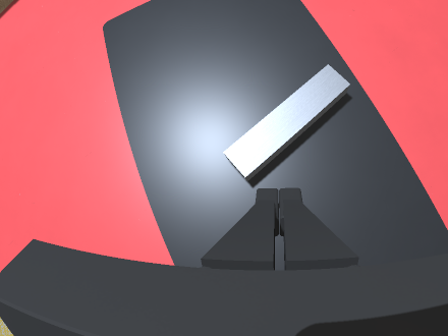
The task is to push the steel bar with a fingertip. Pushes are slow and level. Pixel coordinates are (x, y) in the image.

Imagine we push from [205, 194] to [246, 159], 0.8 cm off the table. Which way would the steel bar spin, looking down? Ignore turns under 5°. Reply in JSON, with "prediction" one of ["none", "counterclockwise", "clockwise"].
{"prediction": "none"}
